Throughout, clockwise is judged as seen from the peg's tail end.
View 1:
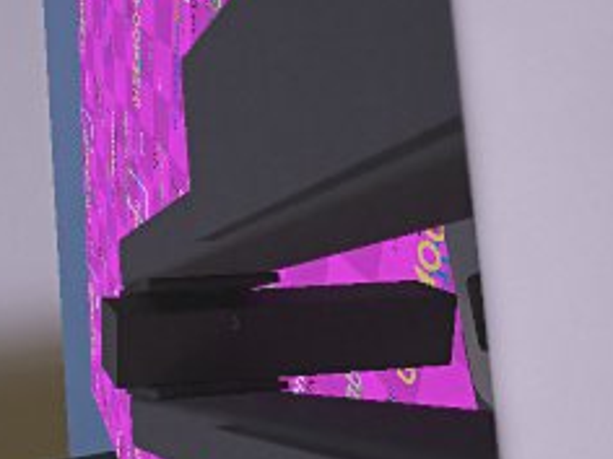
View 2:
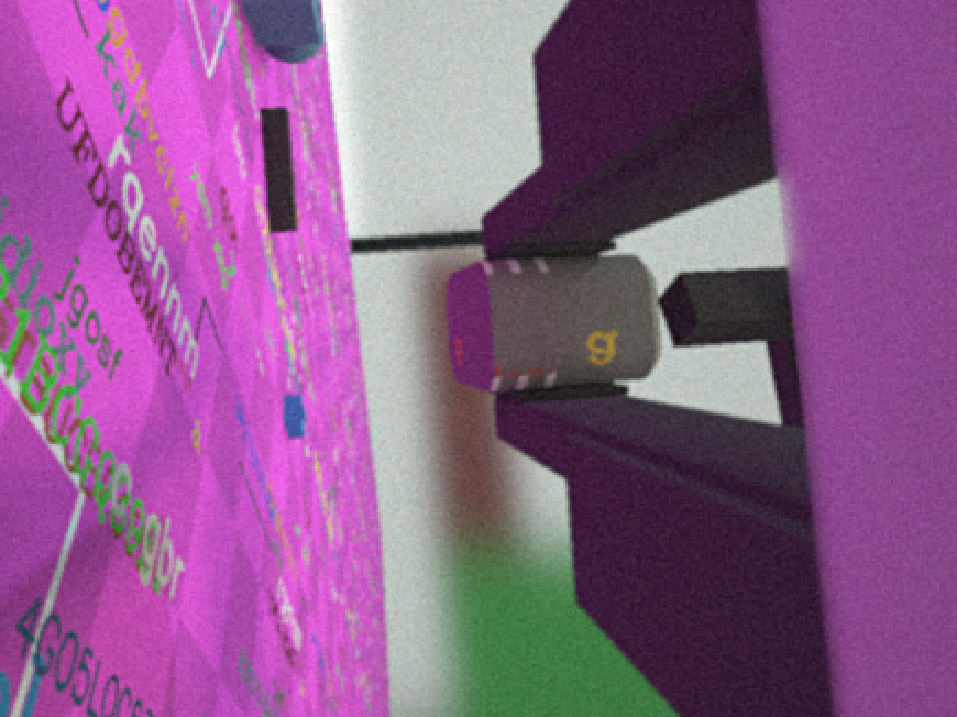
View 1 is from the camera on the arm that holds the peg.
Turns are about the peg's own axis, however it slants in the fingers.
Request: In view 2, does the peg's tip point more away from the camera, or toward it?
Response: Toward
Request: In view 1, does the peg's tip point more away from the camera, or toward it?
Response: Away
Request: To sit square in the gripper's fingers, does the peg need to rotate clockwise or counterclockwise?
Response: Counterclockwise
